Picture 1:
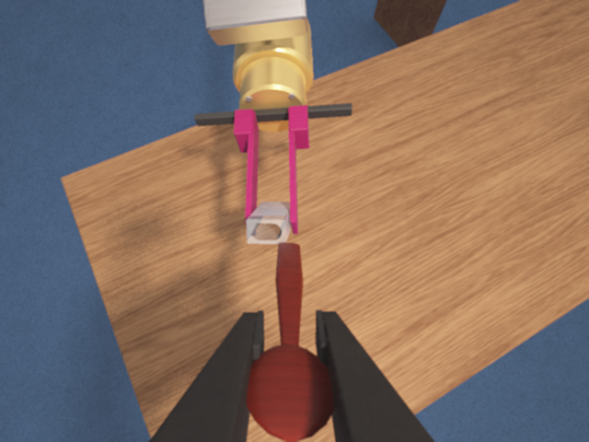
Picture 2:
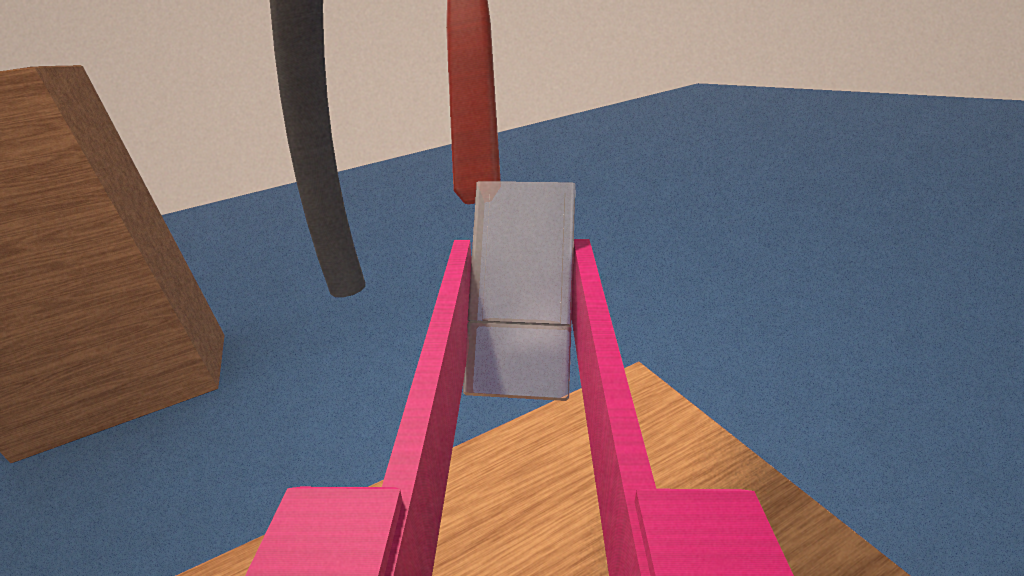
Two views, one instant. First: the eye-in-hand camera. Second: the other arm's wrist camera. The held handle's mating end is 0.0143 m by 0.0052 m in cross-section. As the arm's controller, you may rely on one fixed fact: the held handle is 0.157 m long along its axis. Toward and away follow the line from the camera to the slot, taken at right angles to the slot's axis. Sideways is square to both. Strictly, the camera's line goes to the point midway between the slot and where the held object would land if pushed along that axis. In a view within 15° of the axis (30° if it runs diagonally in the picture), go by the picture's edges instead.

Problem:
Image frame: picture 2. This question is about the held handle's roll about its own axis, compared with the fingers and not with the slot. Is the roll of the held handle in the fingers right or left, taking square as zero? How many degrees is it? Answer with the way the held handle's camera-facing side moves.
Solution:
left, 5.5°

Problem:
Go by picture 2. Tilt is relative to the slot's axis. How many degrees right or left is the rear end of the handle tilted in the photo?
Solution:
6.5° left.

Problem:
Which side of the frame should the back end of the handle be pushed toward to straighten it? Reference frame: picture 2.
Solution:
Right

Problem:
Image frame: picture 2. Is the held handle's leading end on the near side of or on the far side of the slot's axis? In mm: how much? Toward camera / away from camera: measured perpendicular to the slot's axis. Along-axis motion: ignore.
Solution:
far side, 10.2 mm

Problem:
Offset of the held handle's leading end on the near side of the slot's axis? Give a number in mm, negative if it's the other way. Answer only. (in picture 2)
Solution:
-10.2
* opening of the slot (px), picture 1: (266, 231)
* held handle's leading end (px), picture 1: (289, 244)
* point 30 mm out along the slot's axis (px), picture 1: (257, 247)
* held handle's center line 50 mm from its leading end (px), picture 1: (289, 274)
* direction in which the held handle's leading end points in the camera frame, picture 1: [-0.02, -0.25, 0.97]
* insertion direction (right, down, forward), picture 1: [0.10, -0.26, 0.96]
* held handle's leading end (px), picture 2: (477, 201)
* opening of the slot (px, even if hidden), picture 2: (527, 193)
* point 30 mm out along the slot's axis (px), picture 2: (532, 93)
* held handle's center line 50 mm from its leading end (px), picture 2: (469, 48)
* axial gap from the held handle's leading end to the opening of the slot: 0.6 mm
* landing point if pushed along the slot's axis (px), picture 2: (477, 203)
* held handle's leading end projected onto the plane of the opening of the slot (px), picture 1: (289, 244)

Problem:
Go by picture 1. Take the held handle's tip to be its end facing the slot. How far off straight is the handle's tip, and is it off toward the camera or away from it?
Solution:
3.3°, away from the camera
